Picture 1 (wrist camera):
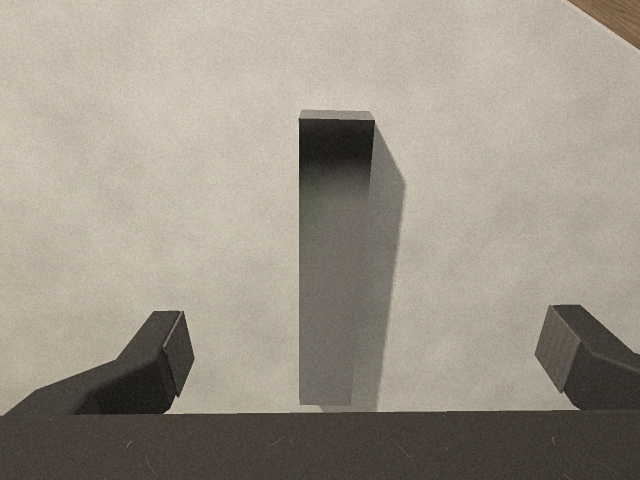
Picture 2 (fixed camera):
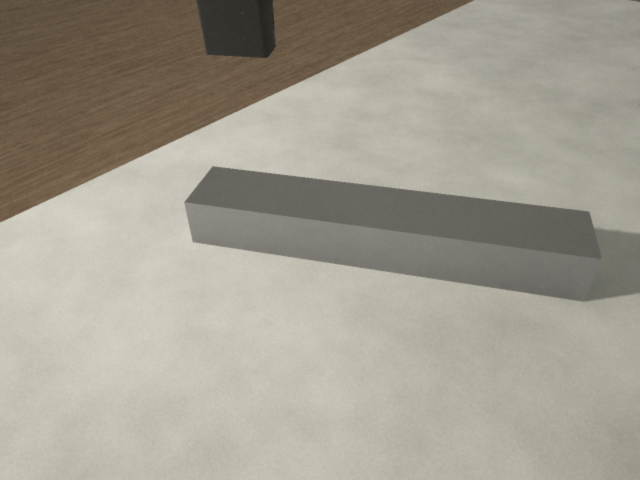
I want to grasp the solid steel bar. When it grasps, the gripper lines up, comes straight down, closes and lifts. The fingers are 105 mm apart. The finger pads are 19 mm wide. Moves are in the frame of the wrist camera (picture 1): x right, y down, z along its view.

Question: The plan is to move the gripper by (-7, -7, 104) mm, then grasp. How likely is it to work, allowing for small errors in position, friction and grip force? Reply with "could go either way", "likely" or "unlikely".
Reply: likely

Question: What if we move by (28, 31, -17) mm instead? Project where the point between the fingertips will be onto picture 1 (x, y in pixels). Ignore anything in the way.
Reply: (479, 470)

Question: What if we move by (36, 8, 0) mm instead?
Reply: (483, 360)

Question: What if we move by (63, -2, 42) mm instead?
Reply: (506, 302)

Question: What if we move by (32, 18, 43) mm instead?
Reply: (431, 351)
